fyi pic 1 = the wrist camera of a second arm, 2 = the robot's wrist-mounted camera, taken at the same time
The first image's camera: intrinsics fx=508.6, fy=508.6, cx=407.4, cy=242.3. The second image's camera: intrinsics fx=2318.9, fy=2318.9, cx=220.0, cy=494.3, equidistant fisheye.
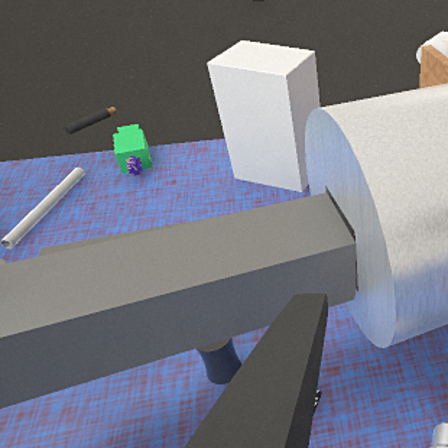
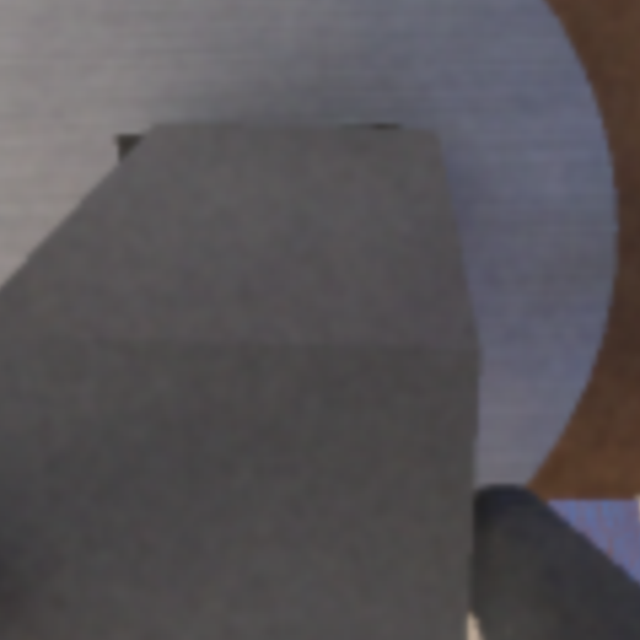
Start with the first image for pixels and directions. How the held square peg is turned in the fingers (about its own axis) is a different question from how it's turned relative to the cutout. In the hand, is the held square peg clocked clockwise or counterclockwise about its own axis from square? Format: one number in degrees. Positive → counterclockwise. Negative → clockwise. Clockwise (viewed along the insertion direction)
0
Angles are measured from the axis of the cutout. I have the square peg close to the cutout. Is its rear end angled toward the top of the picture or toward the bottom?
Top
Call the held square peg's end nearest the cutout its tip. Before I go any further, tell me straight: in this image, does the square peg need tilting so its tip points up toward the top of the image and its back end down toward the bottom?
Yes
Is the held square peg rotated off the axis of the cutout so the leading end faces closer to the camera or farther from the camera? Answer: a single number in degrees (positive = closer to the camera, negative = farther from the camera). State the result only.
-1
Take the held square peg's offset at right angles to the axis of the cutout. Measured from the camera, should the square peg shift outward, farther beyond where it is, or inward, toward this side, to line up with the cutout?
Inward
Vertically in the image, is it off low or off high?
Low
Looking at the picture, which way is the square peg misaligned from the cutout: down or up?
Down
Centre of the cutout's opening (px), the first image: (341, 238)
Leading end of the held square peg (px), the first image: (341, 246)
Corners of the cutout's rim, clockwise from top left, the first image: (325, 184), (354, 231), (358, 292), (331, 244)
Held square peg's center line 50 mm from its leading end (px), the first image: (224, 277)
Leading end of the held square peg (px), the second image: (293, 265)
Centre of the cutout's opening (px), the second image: (263, 268)
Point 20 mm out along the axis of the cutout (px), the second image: (260, 296)
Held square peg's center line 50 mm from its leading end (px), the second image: (273, 344)
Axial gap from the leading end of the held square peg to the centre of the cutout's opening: 0.0008 m
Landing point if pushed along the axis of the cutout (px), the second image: (293, 264)
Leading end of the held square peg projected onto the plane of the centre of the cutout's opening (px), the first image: (342, 245)
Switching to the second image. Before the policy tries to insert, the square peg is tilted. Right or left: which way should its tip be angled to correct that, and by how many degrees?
Left, 2 degrees
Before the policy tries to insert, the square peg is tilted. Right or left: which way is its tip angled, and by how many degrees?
Right, 2 degrees
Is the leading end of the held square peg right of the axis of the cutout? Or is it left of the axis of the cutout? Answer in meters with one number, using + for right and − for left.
0.0037
